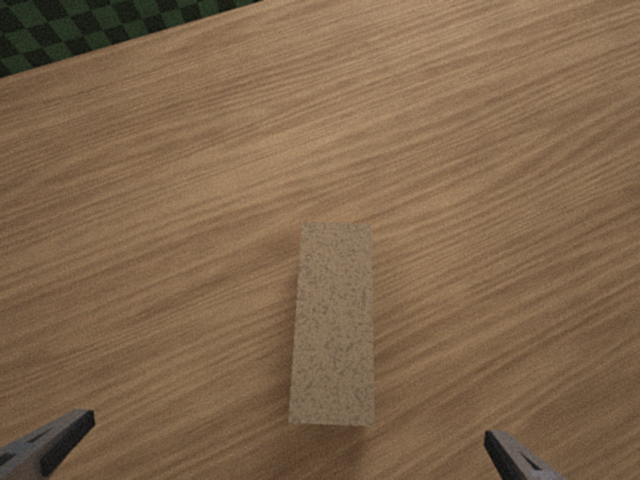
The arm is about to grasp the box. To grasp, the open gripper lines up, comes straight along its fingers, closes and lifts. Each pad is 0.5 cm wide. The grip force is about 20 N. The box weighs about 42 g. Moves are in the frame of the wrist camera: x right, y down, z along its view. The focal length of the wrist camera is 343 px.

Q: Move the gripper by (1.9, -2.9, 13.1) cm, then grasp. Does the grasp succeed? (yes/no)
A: yes

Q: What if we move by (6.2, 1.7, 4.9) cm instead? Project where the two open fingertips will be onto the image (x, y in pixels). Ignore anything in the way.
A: (315, 396) and (576, 409)

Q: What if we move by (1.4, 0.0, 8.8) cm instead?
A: (228, 333) and (432, 342)
